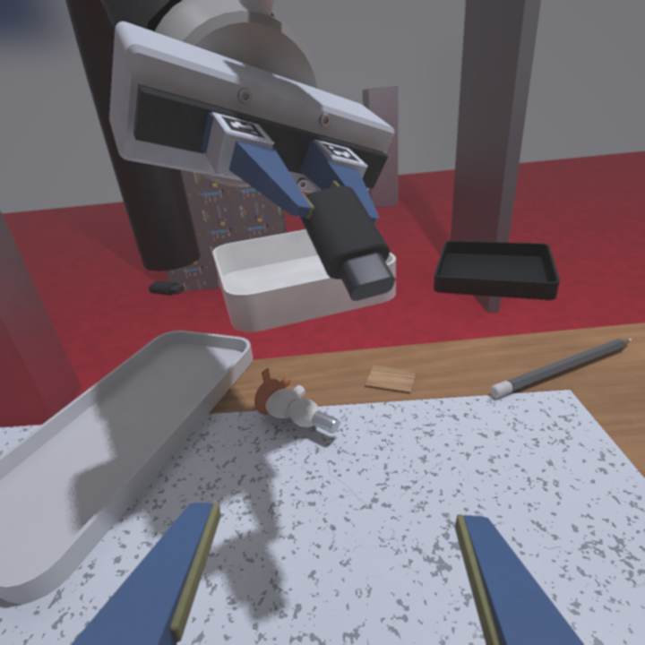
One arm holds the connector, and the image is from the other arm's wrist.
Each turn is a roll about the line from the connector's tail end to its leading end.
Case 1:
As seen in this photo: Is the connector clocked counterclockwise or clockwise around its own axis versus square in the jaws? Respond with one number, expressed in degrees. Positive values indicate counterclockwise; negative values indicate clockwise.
25

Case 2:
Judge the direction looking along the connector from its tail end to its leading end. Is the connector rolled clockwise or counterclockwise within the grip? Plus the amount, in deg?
clockwise, 25 degrees

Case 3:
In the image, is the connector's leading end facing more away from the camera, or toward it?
toward

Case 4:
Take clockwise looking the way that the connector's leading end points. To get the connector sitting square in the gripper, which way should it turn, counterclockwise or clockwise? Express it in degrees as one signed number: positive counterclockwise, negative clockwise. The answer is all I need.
25
